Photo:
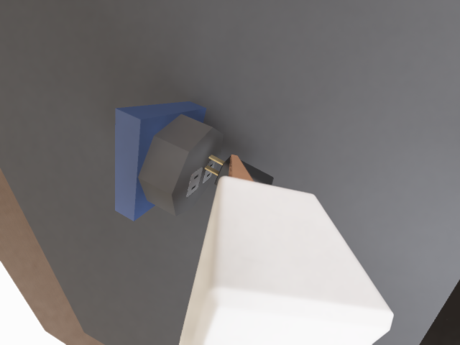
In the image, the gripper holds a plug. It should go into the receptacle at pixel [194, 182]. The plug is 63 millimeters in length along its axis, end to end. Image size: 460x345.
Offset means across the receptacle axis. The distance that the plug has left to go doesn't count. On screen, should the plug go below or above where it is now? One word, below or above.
below

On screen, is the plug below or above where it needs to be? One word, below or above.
above
